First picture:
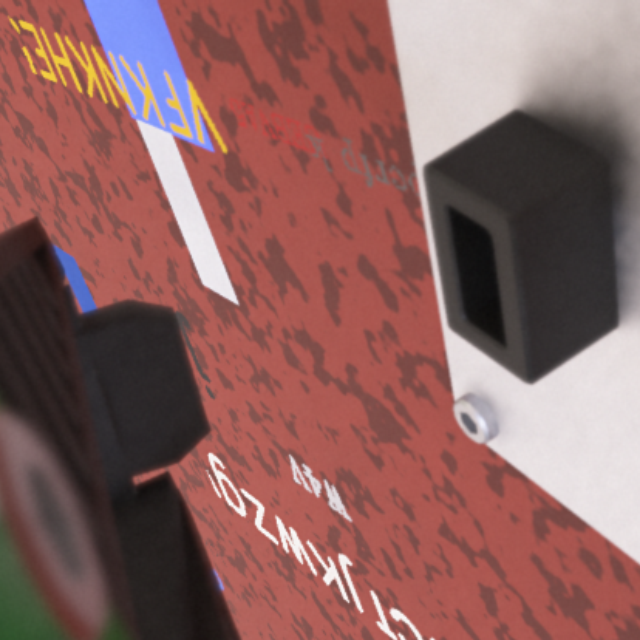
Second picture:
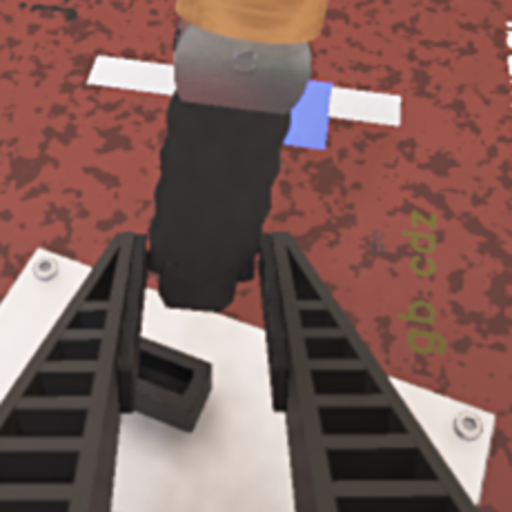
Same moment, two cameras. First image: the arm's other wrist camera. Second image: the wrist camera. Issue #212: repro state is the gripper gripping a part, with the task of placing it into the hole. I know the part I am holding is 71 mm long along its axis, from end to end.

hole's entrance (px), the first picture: (475, 278)
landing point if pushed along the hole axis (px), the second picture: (193, 372)

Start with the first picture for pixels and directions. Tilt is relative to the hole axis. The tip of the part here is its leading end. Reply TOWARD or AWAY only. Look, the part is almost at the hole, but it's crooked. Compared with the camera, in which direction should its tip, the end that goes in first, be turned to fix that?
AWAY

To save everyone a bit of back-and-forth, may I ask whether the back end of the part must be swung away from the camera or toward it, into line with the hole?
Toward
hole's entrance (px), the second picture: (158, 370)

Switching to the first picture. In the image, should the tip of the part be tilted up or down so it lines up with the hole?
up

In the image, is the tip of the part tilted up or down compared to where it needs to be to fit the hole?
down
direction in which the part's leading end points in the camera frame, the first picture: [0.95, -0.30, -0.05]
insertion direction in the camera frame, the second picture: [-0.02, 0.65, 0.76]
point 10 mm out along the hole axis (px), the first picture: (385, 336)

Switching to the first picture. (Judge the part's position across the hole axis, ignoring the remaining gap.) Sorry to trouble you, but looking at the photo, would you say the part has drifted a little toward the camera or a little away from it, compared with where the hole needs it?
toward

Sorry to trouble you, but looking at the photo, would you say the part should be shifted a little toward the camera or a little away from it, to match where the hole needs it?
away
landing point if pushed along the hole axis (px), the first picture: (449, 207)
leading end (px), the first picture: (191, 369)
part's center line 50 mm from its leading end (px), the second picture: (242, 49)

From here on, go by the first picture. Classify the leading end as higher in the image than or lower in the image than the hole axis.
higher

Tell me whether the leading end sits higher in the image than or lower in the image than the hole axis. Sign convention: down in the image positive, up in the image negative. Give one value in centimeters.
-0.7
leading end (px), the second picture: (192, 303)

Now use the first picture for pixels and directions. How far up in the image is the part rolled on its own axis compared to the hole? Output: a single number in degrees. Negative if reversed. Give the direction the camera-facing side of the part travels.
23
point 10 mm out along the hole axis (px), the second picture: (156, 346)
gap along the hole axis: 2.7 cm
